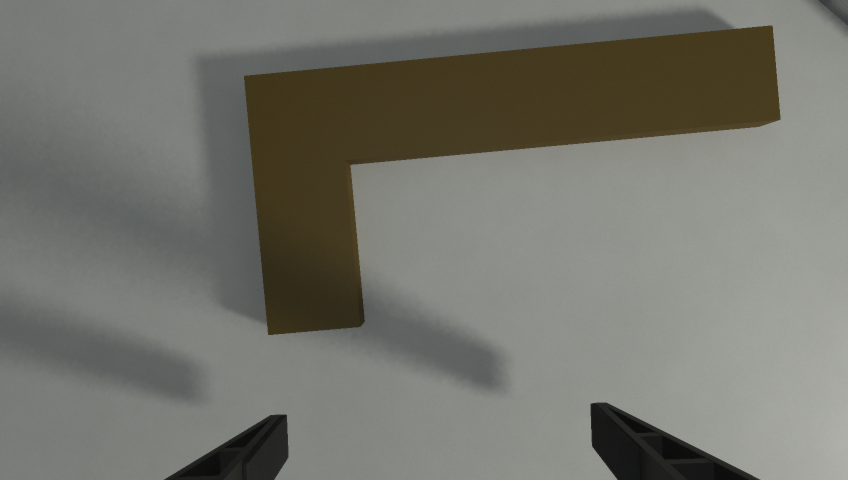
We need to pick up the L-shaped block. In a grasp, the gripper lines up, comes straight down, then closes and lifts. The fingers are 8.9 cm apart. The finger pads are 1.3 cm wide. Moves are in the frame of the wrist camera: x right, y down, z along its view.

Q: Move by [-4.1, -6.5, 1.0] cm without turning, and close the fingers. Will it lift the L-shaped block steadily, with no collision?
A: Yes.

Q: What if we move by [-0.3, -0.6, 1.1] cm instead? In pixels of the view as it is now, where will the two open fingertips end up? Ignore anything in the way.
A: [286, 404] and [569, 393]
